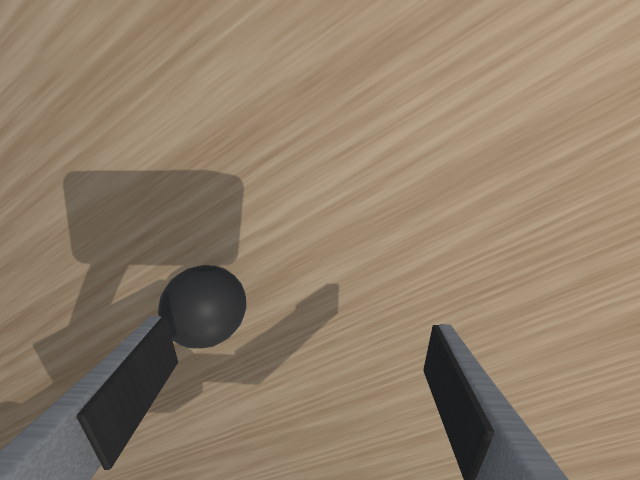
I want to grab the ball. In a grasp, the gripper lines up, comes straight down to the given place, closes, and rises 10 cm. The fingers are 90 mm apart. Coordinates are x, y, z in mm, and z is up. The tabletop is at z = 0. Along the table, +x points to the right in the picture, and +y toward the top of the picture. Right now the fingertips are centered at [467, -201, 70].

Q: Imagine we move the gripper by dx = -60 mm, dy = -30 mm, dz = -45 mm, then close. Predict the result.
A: It's held firmly, and lifts cleanly.

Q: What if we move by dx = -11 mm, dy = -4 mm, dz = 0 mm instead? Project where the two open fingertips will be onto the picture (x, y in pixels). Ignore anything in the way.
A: [146, 348] and [394, 356]
